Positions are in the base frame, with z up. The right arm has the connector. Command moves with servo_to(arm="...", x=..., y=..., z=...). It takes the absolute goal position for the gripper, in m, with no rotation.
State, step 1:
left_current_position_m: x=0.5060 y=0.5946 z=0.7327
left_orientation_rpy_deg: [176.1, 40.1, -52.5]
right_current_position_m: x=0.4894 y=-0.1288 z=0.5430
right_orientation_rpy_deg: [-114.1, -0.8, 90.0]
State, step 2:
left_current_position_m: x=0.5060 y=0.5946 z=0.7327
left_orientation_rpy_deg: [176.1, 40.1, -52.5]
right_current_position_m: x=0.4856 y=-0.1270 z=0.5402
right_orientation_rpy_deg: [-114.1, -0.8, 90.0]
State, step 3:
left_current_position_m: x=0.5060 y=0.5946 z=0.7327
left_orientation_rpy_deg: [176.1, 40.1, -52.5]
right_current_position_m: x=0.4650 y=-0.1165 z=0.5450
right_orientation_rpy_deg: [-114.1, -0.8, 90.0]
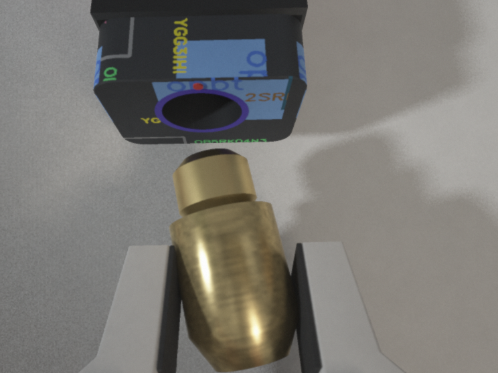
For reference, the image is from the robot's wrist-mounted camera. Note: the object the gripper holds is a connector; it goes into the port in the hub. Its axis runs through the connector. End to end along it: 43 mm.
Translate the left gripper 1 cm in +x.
servo_to(arm="left", x=0.5160, y=0.5946, z=0.7327)
